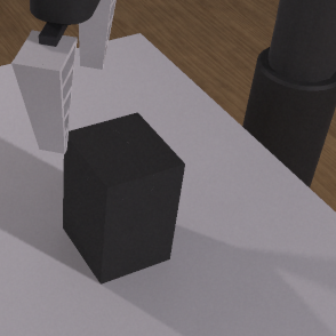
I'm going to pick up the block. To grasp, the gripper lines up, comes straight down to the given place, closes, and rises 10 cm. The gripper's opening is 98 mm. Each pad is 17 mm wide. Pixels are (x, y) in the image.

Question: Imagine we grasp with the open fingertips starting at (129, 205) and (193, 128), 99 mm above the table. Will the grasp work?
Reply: No.
